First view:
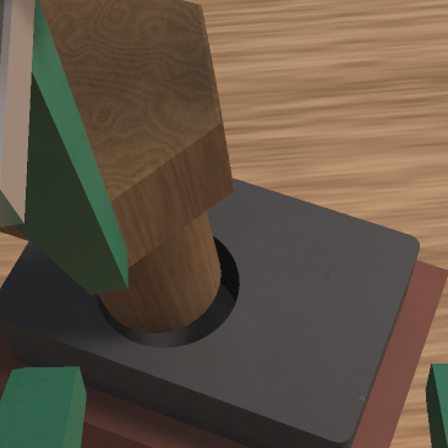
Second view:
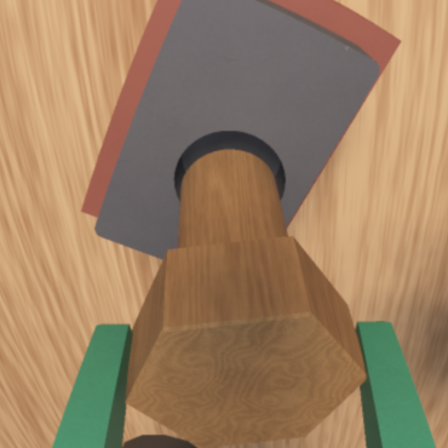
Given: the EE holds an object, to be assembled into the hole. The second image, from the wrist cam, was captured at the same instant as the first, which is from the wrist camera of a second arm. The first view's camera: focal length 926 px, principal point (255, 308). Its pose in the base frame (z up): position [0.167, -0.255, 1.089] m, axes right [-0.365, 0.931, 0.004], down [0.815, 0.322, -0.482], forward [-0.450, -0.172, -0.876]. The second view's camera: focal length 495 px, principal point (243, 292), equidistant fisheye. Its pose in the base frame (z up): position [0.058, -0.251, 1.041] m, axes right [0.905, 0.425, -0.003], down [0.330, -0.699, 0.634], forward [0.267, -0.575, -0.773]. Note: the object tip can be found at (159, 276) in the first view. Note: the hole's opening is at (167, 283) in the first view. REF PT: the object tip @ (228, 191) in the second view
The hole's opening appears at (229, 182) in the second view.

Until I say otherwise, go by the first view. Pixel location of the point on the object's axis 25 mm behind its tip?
(136, 217)

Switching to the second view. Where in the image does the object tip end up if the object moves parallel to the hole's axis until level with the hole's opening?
(228, 187)

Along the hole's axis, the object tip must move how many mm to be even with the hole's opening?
2.7 mm

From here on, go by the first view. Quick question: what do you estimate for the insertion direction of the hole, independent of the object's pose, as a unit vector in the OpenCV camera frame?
[0.00, 0.48, 0.88]

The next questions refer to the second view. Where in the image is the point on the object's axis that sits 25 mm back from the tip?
(233, 249)

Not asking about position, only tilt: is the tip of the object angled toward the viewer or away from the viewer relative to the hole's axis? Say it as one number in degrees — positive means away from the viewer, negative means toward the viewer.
-4.9

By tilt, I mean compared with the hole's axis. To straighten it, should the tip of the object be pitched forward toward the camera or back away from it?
The tip should be pitched back away from the camera.

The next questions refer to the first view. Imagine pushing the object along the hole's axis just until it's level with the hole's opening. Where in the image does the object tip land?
(160, 282)

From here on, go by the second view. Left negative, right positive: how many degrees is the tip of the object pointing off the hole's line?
-4.6°

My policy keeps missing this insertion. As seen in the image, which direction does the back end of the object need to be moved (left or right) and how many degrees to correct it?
Left, 4.6 degrees

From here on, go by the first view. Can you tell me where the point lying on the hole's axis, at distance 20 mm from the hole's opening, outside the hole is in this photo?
(159, 231)

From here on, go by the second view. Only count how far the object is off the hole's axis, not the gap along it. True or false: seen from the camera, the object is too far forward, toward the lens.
False

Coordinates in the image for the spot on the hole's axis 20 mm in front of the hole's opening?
(227, 219)

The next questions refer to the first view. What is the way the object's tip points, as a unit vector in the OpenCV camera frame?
[0.08, 0.41, 0.91]

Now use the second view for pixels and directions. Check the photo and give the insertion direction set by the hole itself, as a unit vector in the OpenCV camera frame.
[0.00, -0.63, 0.77]

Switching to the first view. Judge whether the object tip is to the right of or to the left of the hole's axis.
left
